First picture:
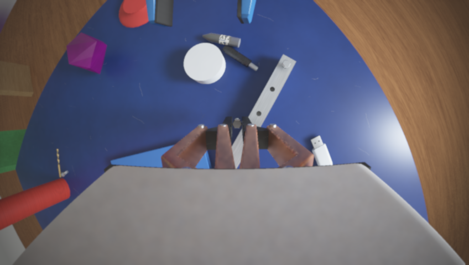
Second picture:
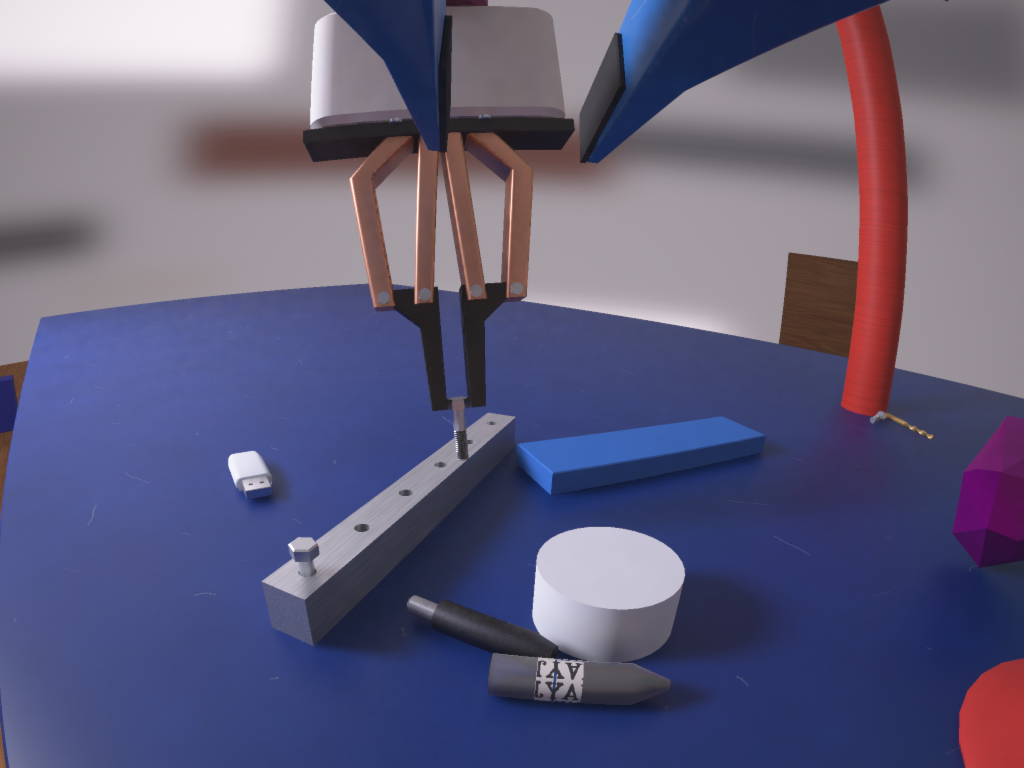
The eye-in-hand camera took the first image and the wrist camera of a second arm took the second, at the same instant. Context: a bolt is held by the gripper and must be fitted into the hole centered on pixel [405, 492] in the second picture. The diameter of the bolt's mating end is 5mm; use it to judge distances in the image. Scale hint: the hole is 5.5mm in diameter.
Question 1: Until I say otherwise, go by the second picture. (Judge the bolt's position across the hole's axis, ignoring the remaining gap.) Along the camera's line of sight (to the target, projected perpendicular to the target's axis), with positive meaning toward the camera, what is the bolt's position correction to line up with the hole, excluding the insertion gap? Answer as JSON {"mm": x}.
{"mm": 8.0}
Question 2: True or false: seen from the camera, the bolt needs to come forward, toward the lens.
True
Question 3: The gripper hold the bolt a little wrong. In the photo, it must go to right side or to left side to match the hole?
Left side
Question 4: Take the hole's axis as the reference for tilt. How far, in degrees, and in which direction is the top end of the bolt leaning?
5° to the left
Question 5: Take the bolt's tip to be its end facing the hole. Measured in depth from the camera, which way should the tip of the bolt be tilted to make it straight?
Away from the camera
